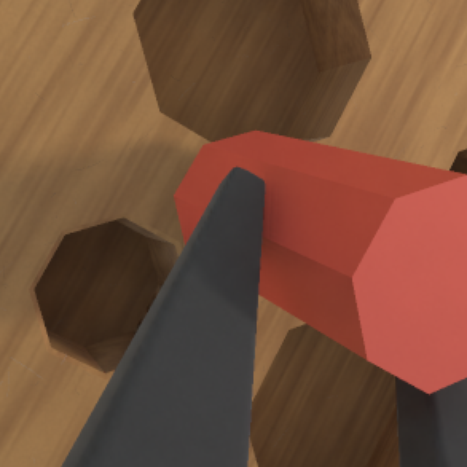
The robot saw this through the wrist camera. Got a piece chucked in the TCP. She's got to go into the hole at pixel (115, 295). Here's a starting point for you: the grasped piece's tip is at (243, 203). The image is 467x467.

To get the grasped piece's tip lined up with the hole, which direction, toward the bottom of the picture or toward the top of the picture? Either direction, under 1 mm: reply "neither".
Down
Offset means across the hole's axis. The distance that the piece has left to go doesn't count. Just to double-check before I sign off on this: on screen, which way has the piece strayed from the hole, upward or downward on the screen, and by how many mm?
Upward, 18.8 mm
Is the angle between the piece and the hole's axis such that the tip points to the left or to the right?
Left
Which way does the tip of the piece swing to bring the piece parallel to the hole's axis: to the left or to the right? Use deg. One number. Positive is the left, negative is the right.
-5.5
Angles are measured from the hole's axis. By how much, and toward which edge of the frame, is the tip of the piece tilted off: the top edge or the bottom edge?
7.5° toward the top edge
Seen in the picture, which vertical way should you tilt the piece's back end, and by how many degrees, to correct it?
Up, 7.5°
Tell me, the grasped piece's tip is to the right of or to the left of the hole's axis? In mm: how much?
25.1 mm right
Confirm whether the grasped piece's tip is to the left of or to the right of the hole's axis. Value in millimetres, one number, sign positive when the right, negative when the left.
25.1
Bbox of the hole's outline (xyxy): [37, 220, 189, 371]
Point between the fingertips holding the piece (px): (330, 233)
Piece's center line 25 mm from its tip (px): (296, 224)
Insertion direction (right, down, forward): [-0.36, 0.00, 0.93]
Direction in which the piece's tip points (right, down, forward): [-0.44, -0.13, 0.89]
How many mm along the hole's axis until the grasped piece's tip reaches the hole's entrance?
Can't tell exactly when looking along the axis: roughly 0 to 15 mm. A side view would help.
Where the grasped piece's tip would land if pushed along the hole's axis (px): (233, 202)
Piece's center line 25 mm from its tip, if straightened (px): (285, 207)
